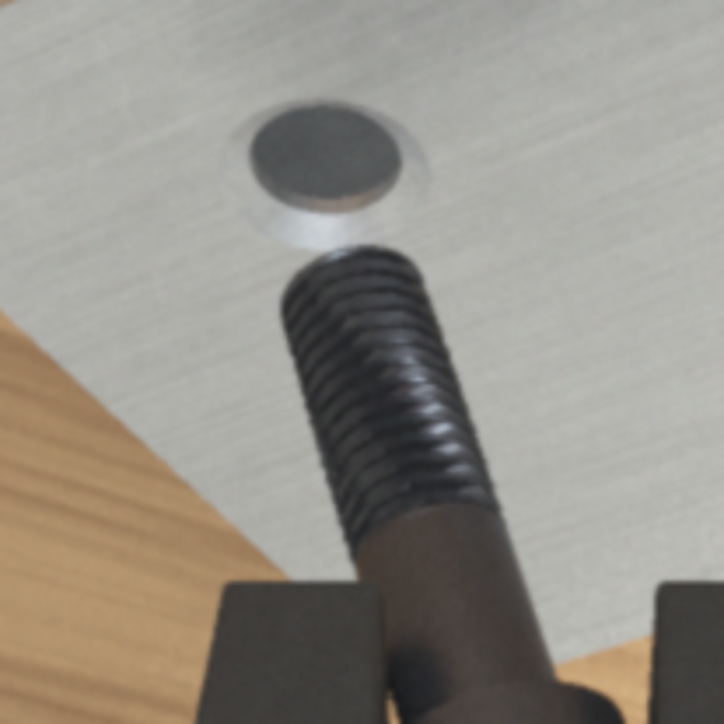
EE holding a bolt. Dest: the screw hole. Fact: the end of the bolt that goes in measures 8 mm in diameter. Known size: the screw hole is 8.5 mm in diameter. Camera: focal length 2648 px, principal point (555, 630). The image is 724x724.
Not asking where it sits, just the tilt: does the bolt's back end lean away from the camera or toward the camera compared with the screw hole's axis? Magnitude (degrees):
toward, 2°
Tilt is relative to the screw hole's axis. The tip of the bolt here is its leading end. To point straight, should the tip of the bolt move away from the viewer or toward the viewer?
toward
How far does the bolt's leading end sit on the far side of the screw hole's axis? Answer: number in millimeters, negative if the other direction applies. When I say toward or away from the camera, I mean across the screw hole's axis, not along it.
-2.4
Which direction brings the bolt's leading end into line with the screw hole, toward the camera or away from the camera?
away
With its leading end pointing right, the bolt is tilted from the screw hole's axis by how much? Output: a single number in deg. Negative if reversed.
-15
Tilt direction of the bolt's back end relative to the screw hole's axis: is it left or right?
right
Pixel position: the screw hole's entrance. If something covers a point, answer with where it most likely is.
(324, 177)
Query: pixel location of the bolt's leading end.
(350, 295)
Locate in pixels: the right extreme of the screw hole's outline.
(401, 182)
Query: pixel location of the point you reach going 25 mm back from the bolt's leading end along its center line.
(471, 679)
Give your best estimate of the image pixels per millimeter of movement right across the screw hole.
18.2
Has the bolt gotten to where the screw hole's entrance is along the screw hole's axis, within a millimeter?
no
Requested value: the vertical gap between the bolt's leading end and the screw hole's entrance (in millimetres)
10.7 mm
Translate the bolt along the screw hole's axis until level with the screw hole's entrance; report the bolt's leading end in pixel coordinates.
(357, 147)
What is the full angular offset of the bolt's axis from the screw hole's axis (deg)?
15°
